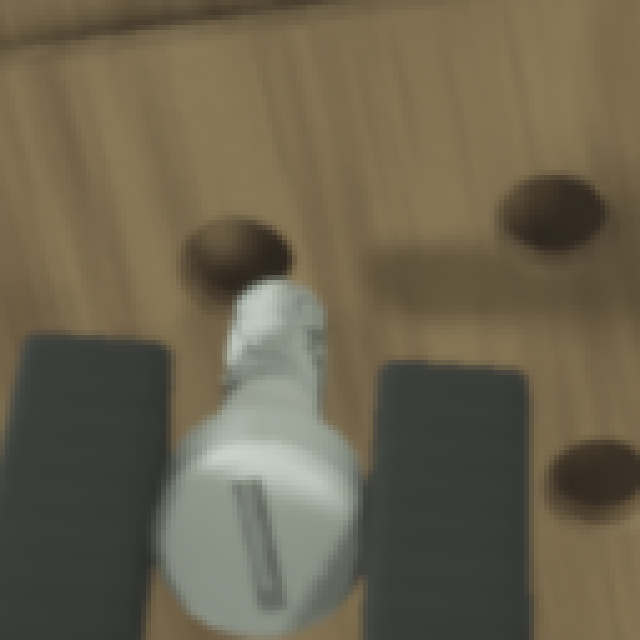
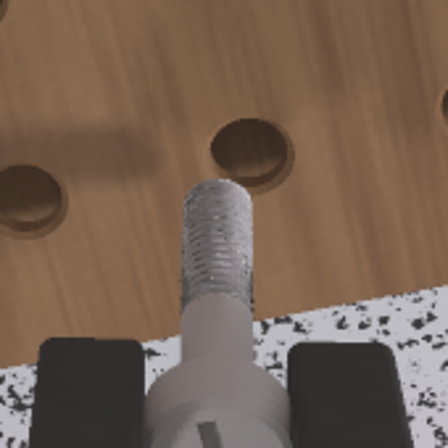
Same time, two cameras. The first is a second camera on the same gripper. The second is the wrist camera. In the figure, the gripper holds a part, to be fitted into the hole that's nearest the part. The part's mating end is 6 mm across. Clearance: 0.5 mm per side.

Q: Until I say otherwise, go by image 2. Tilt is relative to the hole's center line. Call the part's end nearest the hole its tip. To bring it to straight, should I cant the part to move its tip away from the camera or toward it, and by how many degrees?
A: Tip away from the camera, 10°

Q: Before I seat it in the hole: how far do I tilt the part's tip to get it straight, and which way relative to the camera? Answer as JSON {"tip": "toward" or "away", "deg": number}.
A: {"tip": "away", "deg": 10}

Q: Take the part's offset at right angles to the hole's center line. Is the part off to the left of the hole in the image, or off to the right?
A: It's off to the left.

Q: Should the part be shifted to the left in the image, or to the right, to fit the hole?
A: It should be shifted to the right.

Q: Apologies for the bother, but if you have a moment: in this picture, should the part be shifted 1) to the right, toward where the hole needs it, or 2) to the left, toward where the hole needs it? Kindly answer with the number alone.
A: 1

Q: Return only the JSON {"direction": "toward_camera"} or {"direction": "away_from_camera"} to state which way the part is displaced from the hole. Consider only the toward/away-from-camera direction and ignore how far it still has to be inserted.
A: {"direction": "away_from_camera"}

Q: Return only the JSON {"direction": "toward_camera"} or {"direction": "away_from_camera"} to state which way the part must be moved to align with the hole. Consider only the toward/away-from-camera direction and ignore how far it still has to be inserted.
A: {"direction": "toward_camera"}
